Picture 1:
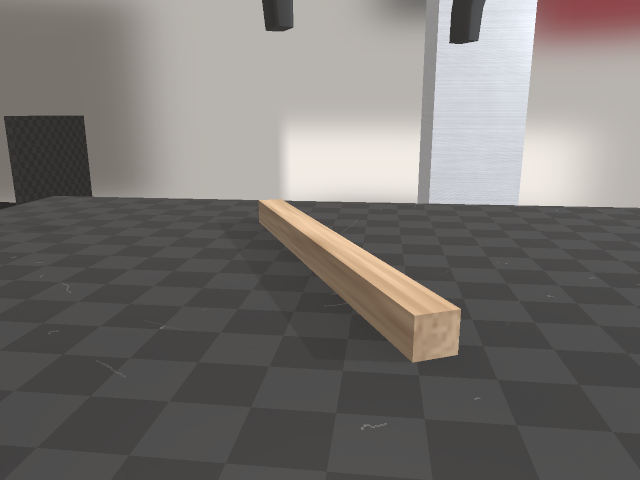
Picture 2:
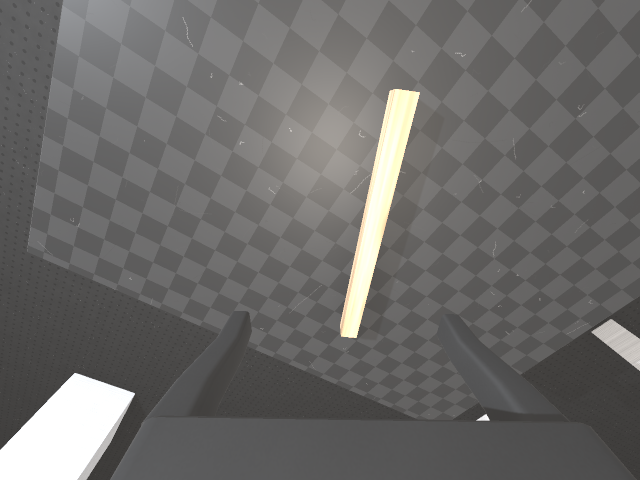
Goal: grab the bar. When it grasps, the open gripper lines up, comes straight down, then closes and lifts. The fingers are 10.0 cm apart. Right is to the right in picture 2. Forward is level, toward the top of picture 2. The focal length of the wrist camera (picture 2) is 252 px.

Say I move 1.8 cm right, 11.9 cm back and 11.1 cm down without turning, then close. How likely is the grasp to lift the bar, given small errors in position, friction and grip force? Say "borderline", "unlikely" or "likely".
likely

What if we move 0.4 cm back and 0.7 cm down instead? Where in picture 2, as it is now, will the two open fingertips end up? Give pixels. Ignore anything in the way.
[254, 318] and [431, 321]

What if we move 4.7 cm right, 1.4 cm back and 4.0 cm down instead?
[335, 296] and [479, 298]

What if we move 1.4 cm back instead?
[253, 341] and [433, 344]

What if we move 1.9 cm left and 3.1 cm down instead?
[233, 287] and [389, 289]
